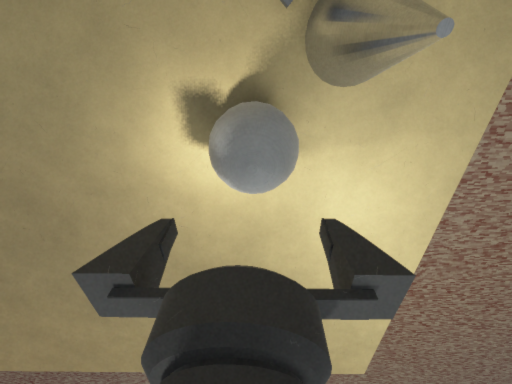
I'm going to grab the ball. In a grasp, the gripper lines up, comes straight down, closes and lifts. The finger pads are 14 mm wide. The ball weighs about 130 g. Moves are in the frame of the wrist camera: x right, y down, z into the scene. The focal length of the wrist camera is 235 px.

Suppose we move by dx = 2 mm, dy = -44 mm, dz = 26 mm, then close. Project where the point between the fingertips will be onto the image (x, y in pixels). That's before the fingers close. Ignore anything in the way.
(250, 167)

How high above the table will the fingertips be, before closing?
46 mm

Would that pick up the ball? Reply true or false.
true

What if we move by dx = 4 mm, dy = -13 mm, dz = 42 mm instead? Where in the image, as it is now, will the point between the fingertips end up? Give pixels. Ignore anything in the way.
(254, 203)

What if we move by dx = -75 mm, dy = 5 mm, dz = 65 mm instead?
(174, 221)

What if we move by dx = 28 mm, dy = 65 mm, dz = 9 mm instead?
(285, 310)
